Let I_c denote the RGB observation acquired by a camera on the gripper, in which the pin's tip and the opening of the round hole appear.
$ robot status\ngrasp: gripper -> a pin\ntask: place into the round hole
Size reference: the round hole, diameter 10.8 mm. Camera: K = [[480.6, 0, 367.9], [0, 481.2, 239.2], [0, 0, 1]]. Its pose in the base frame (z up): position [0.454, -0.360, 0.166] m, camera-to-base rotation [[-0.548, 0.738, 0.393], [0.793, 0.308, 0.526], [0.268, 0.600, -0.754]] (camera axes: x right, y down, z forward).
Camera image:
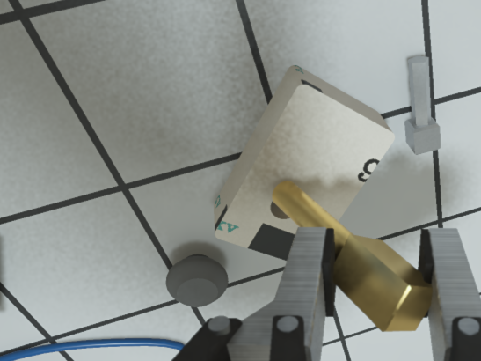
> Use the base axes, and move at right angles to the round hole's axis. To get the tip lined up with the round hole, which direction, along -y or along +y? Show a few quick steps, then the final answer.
Move right ≈ -1.0 mm, along [-0.65, 0.76, 0.00]
Move to the far side ≈ 7.6 mm, along [0.76, 0.65, 0.00]
y: -1.0 × 0.76 + 7.6 × 0.65 = 4.2 mm
Final answer: +y
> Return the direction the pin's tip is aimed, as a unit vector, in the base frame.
[0.19, -0.31, -0.93]
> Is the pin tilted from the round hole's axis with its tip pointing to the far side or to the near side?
Near side
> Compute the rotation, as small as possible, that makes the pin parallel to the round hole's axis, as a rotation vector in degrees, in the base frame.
[18, 11, 0]
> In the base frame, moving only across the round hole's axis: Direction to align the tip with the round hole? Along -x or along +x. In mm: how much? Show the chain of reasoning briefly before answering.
Move right ≈ -1.0 mm, along [-0.65, 0.76, 0.00]
Move to the far side ≈ 7.6 mm, along [0.76, 0.65, 0.00]
x: -1.0 × -0.65 + 7.6 × 0.76 = 6.4 mm
Final answer: +x, 6.4 mm
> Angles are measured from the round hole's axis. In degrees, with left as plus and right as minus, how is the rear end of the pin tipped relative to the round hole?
-21°
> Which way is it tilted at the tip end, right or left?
left
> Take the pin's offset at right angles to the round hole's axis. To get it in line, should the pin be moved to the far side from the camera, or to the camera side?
To the far side from the camera, 7.6 mm.
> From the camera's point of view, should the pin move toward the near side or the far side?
Toward the far side.
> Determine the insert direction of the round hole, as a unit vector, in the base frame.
[0.00, 0.00, -1.00]
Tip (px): [284, 193]
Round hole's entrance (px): [285, 207]
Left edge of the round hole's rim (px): [270, 210]
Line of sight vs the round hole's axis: 34°
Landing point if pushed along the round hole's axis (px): [283, 189]
